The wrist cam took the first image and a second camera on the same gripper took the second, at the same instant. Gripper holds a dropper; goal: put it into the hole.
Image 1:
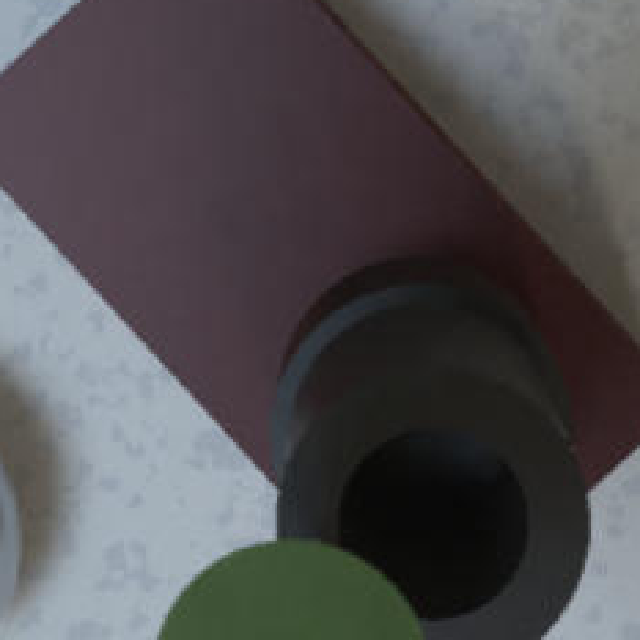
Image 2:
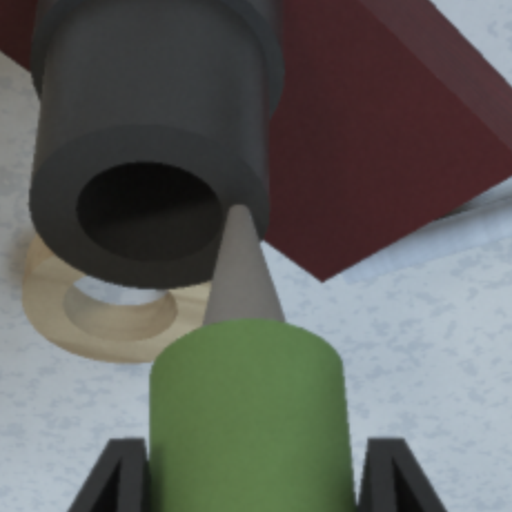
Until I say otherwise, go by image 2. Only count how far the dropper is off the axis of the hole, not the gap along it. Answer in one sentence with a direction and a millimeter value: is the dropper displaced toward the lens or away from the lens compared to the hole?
It is displaced 3 mm toward the lens.

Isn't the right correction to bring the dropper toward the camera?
No

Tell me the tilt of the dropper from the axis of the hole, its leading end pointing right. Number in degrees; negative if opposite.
-2

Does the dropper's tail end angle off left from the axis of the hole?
No

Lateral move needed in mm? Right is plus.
-10 mm

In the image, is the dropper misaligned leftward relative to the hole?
No

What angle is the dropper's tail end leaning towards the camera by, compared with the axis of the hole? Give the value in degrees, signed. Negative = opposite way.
0
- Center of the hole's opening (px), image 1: (433,524)
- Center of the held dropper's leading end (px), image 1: (315,551)
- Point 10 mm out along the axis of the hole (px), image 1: (439,572)
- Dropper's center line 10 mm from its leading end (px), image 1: (305,601)
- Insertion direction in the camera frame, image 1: [0.00, 0.00, 1.00]
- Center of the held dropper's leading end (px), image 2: (238,211)
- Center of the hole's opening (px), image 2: (149,214)
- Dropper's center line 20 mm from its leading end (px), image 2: (245,354)
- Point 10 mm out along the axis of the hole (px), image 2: (145,281)
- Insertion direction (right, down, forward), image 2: [0.02, -0.87, 0.49]
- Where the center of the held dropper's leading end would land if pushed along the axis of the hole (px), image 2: (238,202)
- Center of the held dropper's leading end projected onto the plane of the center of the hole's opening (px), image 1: (315,545)
